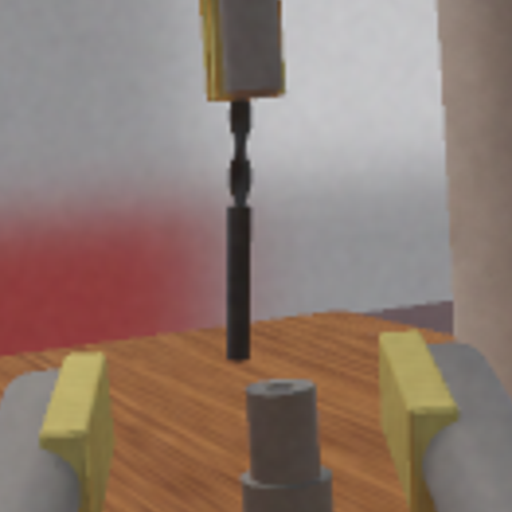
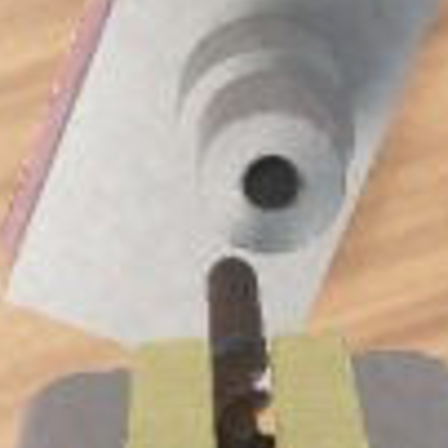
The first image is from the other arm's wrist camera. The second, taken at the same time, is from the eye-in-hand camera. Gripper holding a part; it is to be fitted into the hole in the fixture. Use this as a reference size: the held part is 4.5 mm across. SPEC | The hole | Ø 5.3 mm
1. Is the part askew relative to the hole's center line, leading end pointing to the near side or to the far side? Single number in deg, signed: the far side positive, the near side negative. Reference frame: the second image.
5
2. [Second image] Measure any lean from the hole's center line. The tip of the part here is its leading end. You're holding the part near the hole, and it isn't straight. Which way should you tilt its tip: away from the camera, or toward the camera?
toward
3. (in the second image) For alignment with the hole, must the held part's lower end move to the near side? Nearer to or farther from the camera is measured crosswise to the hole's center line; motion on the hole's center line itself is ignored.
Yes
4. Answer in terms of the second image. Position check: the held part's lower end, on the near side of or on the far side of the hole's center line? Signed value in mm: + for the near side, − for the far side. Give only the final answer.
-7.1
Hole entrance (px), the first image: [280, 385]
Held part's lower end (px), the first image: [237, 360]
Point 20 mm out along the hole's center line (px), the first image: [273, 282]
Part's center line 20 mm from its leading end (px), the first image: [238, 257]
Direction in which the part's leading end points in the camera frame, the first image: [-0.01, 0.99, 0.15]
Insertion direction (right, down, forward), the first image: [0.07, 0.98, 0.16]
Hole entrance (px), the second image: [271, 184]
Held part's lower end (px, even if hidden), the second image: [231, 279]
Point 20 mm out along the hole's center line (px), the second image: [280, 245]
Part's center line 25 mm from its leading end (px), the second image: [237, 346]
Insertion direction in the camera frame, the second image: [0.03, -0.30, 0.95]
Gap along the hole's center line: 4.8 mm
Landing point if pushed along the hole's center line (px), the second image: [230, 264]
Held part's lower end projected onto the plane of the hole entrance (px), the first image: [239, 385]
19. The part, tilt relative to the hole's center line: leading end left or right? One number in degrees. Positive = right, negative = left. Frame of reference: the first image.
-5
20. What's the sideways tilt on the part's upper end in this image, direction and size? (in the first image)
Right, 5°
